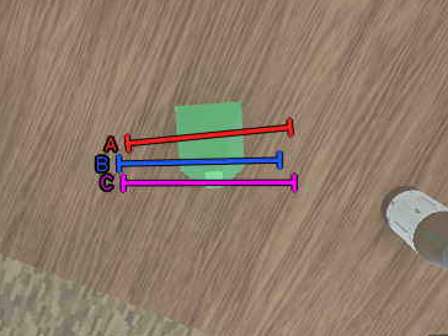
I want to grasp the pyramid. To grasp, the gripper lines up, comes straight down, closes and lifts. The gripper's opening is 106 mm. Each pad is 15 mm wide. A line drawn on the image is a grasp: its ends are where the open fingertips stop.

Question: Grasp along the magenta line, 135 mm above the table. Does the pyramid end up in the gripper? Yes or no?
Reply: Yes
